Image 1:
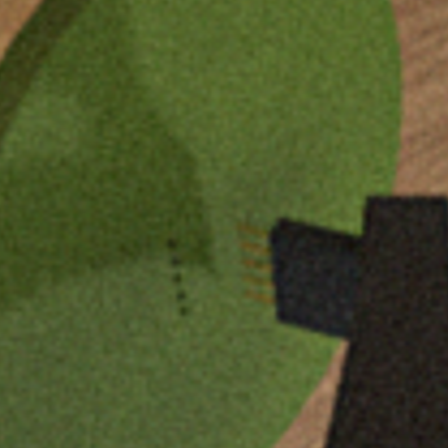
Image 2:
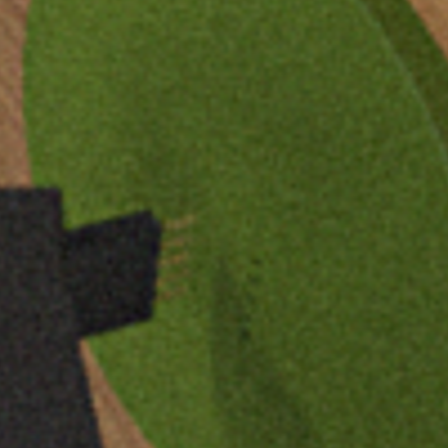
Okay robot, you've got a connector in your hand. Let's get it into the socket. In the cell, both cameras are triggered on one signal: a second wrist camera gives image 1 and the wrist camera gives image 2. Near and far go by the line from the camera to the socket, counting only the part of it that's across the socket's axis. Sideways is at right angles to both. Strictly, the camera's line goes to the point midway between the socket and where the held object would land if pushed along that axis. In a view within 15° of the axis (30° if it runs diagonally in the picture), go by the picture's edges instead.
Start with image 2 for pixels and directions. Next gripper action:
Swing the connector's rear end 7° toward the bottom of the picture and 6° nearer to the camera, pivoting on its leading end. Move the connector 9.9 mm toward the bottom of the picture and 5.0 mm nearer to the camera. Then guide it straight in.
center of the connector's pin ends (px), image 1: (242, 261)
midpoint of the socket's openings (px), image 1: (178, 278)
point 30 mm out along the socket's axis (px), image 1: (349, 350)
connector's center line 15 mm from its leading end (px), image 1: (330, 284)
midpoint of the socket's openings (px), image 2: (250, 300)
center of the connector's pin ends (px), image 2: (189, 255)
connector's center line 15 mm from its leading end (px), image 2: (97, 280)
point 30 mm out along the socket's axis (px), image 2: (76, 376)
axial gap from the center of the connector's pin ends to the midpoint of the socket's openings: 3.7 mm
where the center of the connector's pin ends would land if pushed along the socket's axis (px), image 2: (208, 247)
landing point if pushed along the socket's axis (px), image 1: (223, 253)
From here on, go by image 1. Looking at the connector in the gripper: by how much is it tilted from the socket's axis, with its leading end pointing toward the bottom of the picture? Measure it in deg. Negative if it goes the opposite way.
7
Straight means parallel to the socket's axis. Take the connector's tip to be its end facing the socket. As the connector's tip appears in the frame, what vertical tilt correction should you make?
Tip tilted up
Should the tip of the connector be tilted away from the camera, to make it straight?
Yes
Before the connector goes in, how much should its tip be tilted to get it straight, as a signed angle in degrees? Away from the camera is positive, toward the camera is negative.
+6°
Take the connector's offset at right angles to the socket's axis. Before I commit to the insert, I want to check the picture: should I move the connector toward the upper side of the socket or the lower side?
Move it toward the lower side in the picture.
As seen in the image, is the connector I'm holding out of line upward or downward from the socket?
upward
